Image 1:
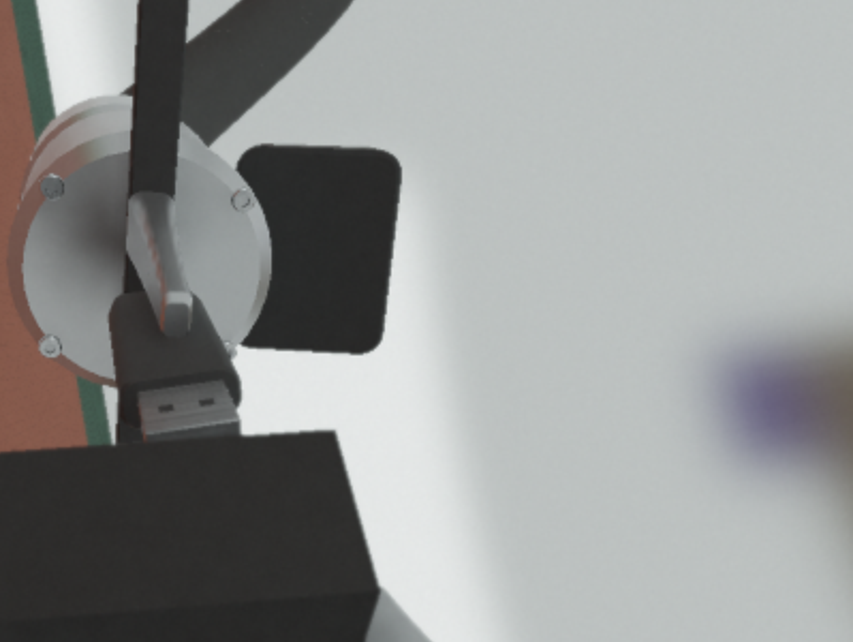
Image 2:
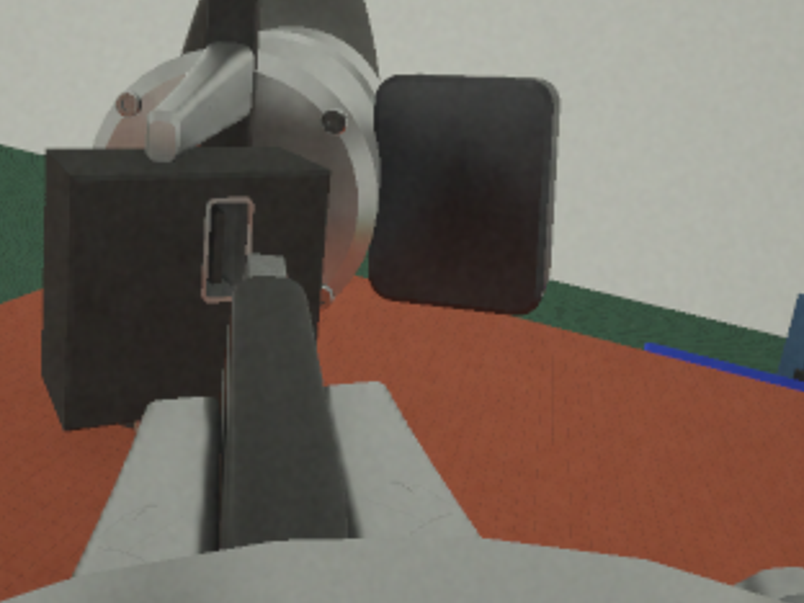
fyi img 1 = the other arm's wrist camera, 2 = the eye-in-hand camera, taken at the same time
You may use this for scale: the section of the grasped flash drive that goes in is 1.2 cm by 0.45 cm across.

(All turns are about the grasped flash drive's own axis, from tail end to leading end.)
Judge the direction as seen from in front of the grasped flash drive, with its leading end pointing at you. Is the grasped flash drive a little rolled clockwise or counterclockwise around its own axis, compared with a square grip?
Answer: counterclockwise
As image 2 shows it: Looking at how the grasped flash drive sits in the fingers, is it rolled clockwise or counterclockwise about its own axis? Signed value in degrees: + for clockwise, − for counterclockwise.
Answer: 10.4
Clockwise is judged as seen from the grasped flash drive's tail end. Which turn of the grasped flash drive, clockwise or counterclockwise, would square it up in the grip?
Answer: counterclockwise
